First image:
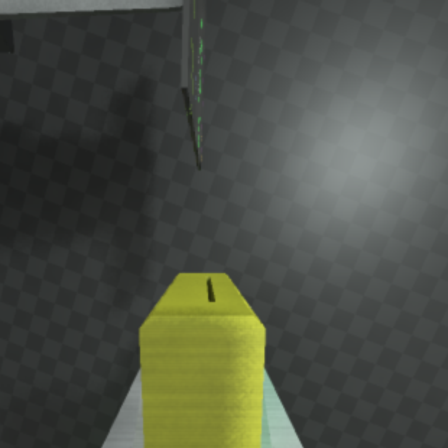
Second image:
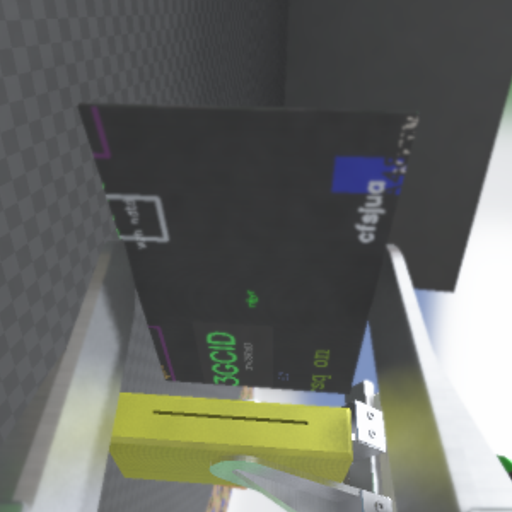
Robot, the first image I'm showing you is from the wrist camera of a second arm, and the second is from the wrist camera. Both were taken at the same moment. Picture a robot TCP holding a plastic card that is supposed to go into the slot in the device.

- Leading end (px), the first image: (194, 143)
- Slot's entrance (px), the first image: (209, 285)
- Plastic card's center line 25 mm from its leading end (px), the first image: (198, 2)
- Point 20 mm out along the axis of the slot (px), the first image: (210, 199)
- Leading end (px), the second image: (256, 386)
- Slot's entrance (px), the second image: (229, 417)
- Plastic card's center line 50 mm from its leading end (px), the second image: (250, 267)
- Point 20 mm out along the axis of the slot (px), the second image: (228, 390)
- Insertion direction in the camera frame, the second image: [-0.02, 0.63, 0.77]
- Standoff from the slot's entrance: 30 mm
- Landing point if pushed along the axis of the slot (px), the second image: (254, 428)
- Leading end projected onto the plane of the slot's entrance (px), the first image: (194, 290)

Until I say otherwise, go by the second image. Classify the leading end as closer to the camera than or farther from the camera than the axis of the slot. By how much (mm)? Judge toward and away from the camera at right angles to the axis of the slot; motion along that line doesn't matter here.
Closer, 4 mm

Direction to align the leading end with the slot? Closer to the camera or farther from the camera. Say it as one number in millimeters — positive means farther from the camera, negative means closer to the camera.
4

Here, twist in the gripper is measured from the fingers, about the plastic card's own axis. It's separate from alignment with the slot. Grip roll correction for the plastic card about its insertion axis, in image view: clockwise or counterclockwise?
counterclockwise

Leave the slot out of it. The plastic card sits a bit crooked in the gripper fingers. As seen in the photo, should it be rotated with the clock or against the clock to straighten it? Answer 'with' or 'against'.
against

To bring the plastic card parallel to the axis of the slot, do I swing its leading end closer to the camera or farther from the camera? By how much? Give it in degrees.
Farther, 2.2°

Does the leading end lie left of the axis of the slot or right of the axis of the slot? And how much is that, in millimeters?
Right, 9 mm

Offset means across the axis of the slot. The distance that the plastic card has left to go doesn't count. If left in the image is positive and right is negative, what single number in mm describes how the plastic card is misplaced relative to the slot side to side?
-9 mm

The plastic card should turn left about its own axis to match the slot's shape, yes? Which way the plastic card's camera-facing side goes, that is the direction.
No
